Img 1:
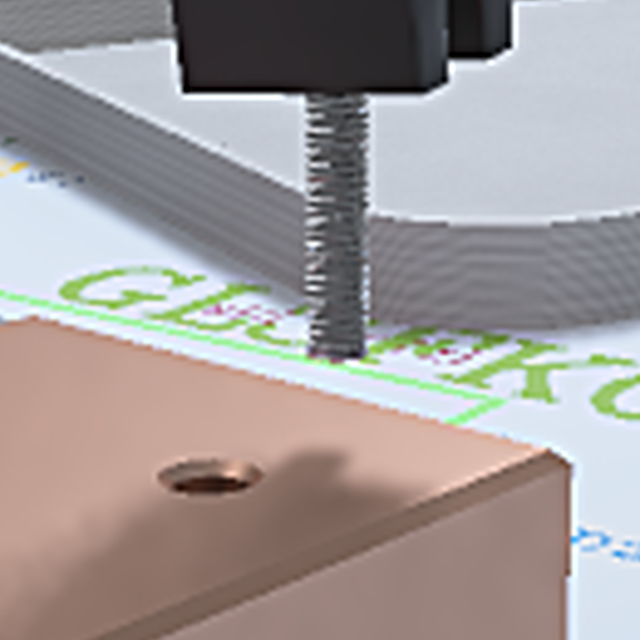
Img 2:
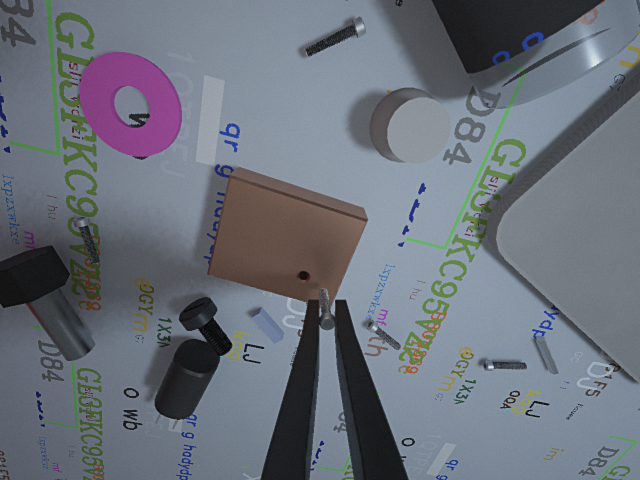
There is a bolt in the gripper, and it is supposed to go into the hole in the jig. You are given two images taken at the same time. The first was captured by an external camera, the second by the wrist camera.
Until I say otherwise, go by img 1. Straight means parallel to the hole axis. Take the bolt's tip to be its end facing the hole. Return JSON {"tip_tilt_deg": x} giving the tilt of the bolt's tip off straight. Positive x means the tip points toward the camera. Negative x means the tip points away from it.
{"tip_tilt_deg": 3.9}
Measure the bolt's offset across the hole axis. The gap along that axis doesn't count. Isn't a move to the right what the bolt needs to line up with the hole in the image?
No
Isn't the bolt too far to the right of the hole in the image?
Yes
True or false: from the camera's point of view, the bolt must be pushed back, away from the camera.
False
